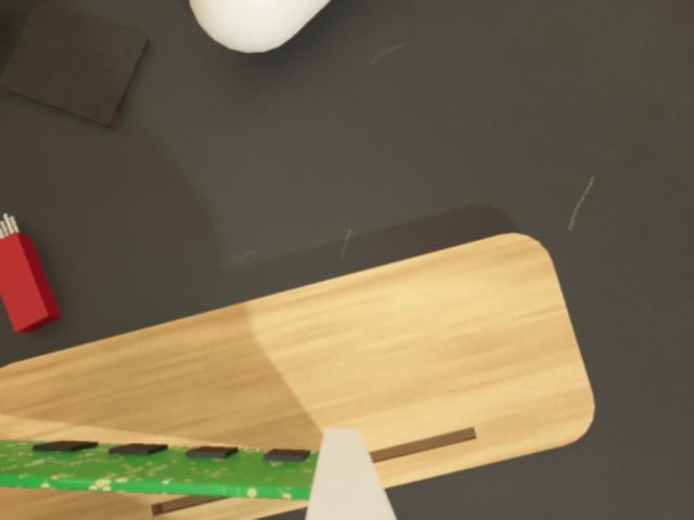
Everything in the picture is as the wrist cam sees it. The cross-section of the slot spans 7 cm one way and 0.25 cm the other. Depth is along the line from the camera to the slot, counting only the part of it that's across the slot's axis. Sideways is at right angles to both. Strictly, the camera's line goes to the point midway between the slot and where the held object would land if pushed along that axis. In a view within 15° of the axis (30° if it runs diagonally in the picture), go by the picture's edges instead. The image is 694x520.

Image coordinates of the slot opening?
(310, 472)
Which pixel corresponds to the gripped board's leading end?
(170, 449)
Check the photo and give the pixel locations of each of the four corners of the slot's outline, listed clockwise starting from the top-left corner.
(153, 504), (471, 427), (474, 439), (155, 516)
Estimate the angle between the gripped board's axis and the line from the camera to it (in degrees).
15.9
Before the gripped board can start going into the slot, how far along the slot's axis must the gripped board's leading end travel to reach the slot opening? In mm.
Unclear when looking along the axis: about 0 to 13 mm. A look from the side would settle it.
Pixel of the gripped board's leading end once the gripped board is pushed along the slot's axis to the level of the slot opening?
(175, 447)
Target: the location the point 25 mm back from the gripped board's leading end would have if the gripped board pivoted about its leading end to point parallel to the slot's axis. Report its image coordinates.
(120, 463)
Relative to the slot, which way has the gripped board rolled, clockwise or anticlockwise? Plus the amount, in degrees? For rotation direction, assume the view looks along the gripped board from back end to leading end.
15.8° clockwise
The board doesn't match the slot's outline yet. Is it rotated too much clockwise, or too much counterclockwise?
It's rotated too much clockwise.
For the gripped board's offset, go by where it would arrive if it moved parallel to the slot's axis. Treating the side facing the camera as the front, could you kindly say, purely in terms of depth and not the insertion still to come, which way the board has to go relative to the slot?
Toward the front
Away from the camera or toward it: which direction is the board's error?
Away from the camera.
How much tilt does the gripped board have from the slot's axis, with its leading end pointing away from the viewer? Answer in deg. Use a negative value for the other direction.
4.6
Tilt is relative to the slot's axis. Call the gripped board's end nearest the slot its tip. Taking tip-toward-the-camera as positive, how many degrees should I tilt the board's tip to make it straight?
4.6 degrees
